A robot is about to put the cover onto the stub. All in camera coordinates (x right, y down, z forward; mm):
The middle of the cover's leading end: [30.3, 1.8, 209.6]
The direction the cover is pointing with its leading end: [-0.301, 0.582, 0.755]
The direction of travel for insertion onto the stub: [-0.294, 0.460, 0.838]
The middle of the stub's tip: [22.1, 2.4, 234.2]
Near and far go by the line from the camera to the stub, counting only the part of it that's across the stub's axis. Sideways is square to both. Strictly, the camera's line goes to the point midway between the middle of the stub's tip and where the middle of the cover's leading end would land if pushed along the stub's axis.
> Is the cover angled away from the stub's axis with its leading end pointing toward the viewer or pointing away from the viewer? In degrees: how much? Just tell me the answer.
7° toward
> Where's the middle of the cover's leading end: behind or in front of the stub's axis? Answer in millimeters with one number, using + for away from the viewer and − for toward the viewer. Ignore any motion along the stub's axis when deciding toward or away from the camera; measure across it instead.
-8.0
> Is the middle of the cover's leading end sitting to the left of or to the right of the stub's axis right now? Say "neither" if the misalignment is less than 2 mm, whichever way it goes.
Right
